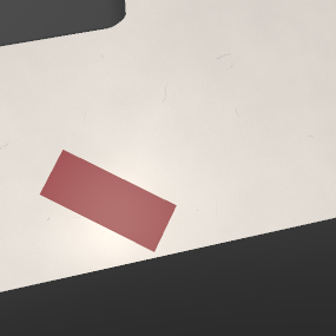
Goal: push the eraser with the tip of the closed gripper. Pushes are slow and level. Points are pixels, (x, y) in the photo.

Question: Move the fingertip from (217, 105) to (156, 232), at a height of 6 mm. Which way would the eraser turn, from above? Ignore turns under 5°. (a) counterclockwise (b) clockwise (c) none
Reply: b
